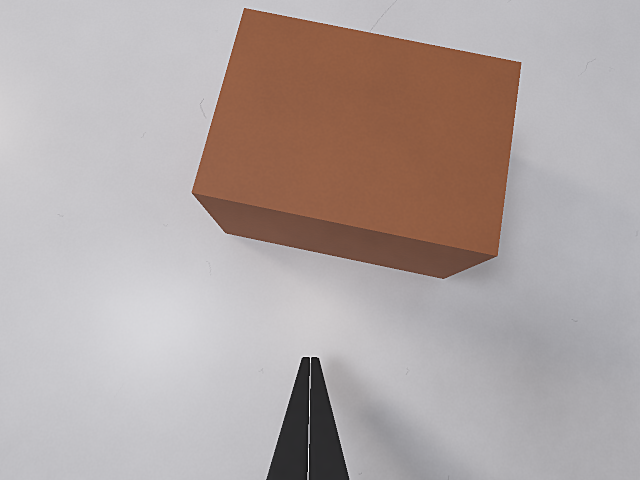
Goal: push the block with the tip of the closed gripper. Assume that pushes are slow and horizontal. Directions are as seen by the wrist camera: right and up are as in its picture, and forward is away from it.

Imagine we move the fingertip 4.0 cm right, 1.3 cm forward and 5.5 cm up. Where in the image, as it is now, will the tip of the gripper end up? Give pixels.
(447, 172)

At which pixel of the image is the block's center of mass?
(354, 158)

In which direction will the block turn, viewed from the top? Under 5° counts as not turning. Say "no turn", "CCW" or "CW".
CCW
